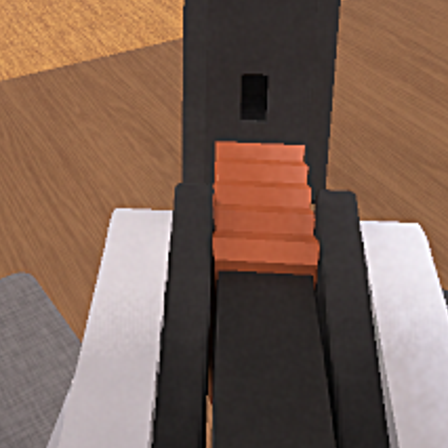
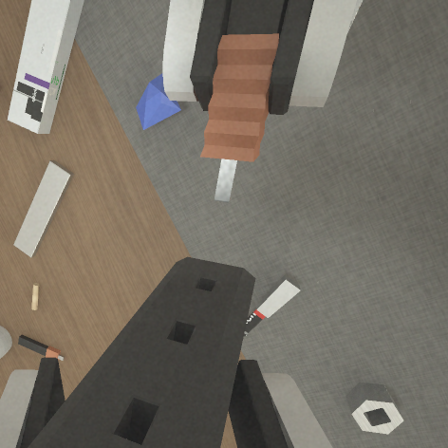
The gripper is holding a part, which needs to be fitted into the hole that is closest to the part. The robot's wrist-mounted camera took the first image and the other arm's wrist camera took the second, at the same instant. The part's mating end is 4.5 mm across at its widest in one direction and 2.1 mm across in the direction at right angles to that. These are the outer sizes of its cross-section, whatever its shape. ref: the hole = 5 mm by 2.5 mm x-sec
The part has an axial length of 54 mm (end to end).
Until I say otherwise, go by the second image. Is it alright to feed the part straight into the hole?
Yes. It's lined up and straight, so slide it straight in.
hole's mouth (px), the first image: [254, 98]
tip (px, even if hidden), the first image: [255, 171]
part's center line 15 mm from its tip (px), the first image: [259, 290]
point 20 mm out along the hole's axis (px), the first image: [259, 214]
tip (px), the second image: [223, 199]
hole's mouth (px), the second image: [205, 283]
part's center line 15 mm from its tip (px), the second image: [246, 83]
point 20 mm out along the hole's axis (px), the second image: [230, 154]
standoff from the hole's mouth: 13.7 mm
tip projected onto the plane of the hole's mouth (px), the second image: [207, 283]
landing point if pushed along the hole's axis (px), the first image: [252, 99]
